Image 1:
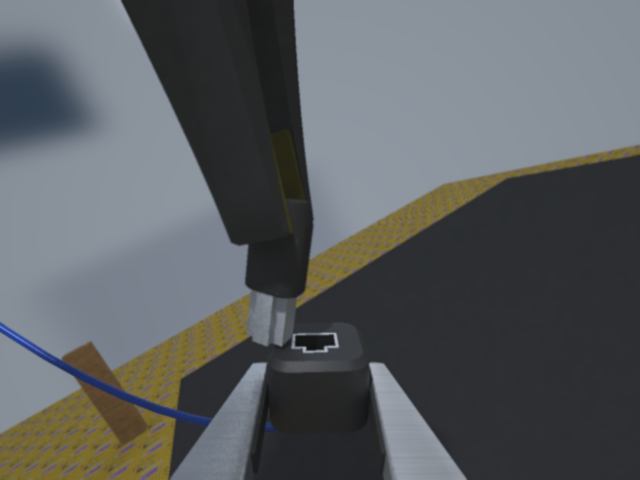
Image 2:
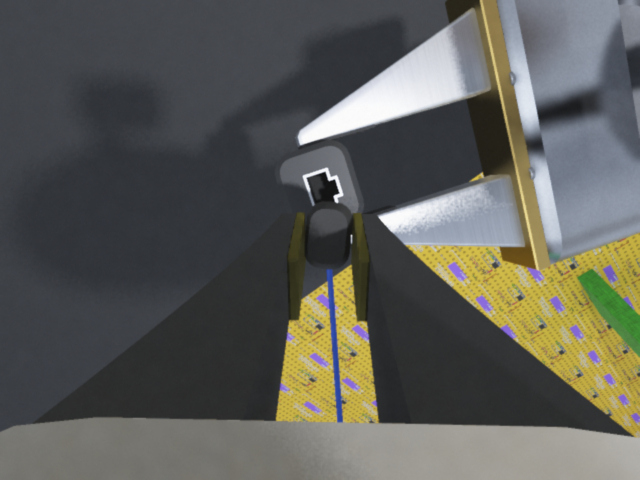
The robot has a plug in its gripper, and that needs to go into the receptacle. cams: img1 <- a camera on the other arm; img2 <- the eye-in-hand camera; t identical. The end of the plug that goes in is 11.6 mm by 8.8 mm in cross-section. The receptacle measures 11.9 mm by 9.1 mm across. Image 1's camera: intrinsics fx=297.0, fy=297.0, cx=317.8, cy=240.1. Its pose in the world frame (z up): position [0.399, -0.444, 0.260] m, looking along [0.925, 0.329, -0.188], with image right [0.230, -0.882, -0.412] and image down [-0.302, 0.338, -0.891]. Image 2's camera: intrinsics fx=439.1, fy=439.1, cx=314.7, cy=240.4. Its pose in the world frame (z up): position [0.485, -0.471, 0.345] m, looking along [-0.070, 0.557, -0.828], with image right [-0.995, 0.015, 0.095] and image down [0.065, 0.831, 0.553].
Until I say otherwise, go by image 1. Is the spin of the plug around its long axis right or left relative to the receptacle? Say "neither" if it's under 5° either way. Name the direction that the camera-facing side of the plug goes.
left

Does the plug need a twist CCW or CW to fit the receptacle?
It needs a 24° twist CCW.

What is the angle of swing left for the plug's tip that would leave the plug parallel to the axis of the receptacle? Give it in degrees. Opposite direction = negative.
-8

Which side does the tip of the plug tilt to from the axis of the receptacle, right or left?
left

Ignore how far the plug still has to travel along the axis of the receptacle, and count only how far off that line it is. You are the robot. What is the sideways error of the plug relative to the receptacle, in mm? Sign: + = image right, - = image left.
-13 mm
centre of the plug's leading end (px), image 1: (269, 335)
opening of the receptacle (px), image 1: (314, 340)
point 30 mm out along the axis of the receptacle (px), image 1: (313, 241)
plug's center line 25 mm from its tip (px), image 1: (278, 254)
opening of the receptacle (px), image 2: (321, 191)
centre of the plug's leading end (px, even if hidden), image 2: (332, 230)
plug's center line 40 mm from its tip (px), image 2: (327, 236)
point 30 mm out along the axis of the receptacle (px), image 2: (318, 200)
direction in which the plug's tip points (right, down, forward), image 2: [0.07, -0.06, 1.00]
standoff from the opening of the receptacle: 2 mm
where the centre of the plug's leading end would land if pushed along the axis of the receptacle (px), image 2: (332, 229)
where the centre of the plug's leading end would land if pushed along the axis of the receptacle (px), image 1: (270, 340)

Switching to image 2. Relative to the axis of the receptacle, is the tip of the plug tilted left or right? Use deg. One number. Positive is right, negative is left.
2

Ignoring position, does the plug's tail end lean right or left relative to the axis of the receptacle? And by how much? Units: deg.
left, 2°
